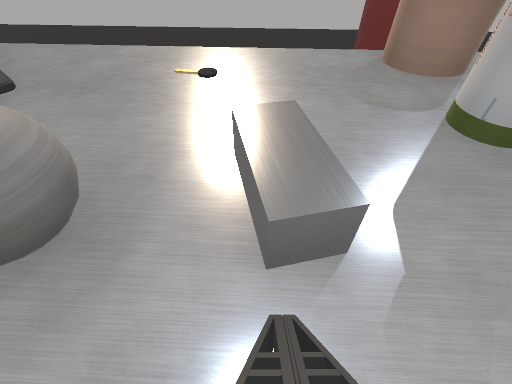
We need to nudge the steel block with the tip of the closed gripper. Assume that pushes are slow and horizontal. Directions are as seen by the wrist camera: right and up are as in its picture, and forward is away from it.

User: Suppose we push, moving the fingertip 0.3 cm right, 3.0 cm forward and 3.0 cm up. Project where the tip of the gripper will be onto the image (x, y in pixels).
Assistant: (281, 233)

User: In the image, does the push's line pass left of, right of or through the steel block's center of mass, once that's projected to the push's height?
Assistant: Through it

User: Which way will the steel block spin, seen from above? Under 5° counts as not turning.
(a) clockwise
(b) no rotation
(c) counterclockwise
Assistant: b
